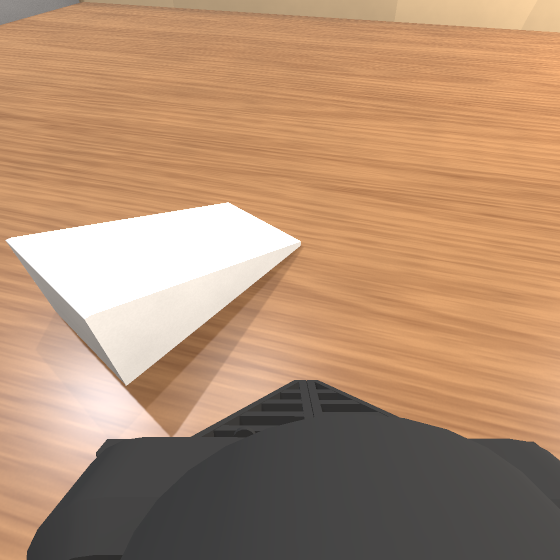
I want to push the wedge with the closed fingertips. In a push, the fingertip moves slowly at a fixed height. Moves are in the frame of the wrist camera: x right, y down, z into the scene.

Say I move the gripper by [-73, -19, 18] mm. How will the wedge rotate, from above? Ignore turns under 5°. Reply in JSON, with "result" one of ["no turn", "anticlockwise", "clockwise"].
{"result": "clockwise"}
